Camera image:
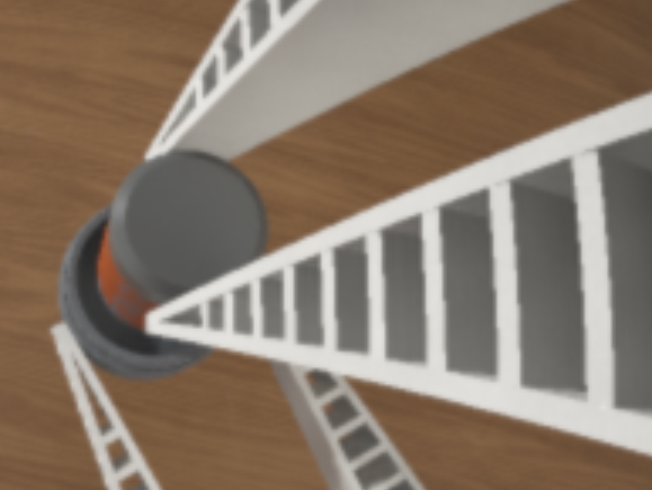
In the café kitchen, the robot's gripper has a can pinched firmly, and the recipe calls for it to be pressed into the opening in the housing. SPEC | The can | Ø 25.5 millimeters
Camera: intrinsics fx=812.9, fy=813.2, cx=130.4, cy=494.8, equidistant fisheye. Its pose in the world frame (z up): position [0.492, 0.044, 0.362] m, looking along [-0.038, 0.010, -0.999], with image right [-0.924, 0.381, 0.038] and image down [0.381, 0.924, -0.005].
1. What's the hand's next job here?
It's lined up and straight, so push it straight in.
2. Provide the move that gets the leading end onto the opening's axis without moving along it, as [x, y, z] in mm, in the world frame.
[0.0, 0.0, 0.0]
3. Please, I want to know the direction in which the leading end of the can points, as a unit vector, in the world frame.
[0.01, -0.10, -1.00]
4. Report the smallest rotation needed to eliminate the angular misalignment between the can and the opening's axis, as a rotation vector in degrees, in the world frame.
[0, 0, 0]
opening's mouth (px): [155, 278]
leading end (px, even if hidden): [156, 277]
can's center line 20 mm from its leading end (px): [168, 257]
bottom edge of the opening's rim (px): [155, 356]
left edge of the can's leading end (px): [106, 276]
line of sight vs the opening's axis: 12.7 degrees
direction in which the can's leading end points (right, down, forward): [-0.09, -0.08, 0.99]
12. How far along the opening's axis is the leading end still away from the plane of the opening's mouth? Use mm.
Hard to tell from nearly end-on: about 0 to 14 mm. A side view would help.
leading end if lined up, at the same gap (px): [156, 277]
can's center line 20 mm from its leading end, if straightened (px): [168, 257]
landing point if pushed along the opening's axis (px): [155, 278]
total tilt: 0.0 degrees
